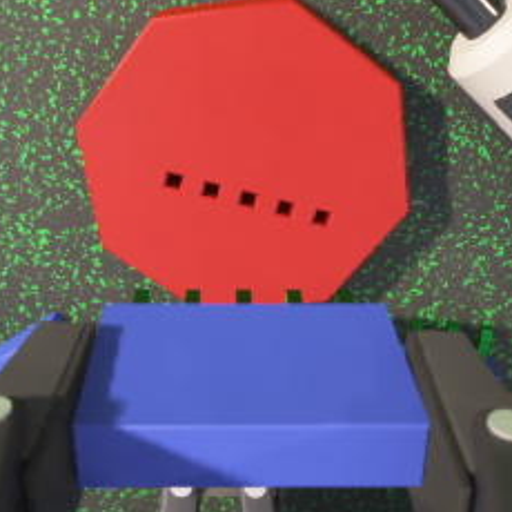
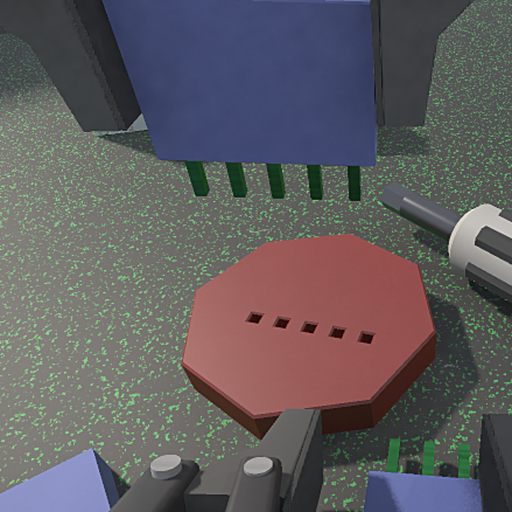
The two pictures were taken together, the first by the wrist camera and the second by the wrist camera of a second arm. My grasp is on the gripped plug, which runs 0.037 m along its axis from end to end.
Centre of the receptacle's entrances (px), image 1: [248, 200]
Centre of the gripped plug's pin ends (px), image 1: [243, 296]
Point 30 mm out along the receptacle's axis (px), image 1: [245, 266]
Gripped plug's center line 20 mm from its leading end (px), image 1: [247, 369]
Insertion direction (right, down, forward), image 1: [0.03, -0.35, 0.94]
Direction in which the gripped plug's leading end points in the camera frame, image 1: [-0.03, -0.36, 0.93]
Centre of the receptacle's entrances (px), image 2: [309, 327]
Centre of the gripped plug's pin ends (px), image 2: [279, 195]
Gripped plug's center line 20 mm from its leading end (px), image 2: [262, 100]
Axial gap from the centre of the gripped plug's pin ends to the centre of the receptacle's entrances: 41 mm
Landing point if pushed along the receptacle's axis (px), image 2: [309, 326]
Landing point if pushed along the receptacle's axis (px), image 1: [248, 200]

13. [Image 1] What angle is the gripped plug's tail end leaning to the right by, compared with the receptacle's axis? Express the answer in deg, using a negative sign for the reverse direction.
3

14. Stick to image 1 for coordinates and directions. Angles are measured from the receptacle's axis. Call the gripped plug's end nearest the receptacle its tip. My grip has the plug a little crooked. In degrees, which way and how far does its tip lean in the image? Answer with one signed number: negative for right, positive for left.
3°

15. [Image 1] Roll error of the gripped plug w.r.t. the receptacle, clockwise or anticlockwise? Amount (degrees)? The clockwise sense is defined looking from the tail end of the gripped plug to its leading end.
14 degrees anticlockwise

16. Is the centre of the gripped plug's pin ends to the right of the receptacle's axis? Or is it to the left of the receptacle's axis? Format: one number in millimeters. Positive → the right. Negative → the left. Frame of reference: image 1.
0
